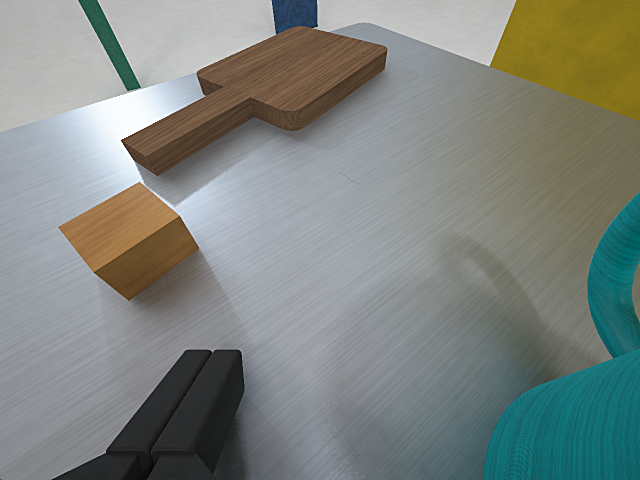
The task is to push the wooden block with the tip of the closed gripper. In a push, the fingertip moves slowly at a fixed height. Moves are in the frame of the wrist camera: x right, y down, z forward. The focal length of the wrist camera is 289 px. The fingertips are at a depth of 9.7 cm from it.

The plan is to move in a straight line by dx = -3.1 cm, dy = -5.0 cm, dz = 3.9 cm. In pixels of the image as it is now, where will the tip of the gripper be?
(180, 226)

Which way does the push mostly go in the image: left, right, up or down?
up

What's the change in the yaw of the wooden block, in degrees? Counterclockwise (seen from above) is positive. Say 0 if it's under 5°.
39
